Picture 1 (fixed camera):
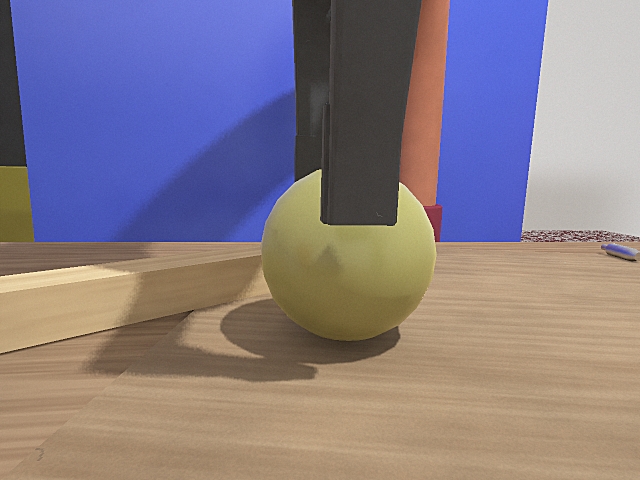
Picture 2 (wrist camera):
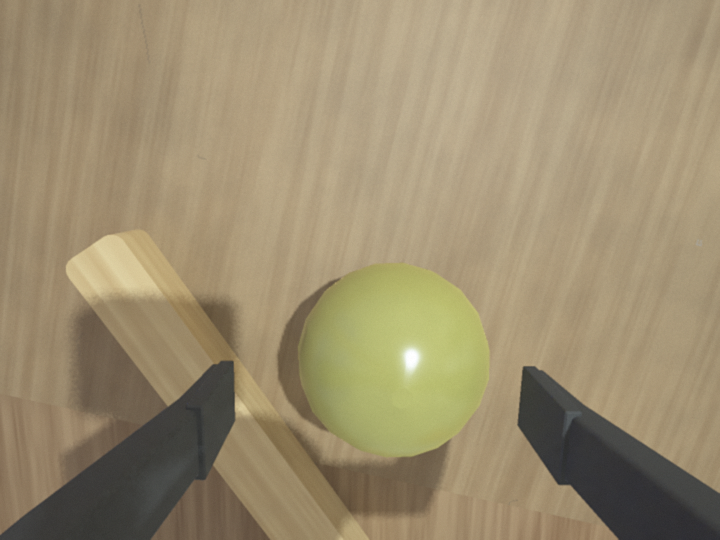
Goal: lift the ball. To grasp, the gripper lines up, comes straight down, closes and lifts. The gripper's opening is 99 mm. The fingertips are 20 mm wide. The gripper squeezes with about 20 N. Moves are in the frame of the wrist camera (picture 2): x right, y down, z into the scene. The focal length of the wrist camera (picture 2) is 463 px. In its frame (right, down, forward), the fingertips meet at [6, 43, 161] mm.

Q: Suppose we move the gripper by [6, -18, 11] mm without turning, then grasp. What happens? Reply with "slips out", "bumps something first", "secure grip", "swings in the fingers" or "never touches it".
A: secure grip

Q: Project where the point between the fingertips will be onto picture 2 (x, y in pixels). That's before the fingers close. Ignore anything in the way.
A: [392, 338]

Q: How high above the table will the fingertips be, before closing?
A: 40 mm

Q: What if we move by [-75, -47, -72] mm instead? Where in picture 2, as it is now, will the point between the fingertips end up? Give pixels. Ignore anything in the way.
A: [3, 249]

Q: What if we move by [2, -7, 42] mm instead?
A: [378, 352]

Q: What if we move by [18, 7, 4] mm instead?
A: [427, 408]

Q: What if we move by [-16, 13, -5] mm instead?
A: [331, 436]

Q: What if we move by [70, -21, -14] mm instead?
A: [599, 338]

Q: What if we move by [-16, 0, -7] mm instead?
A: [329, 399]

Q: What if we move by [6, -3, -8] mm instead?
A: [397, 392]
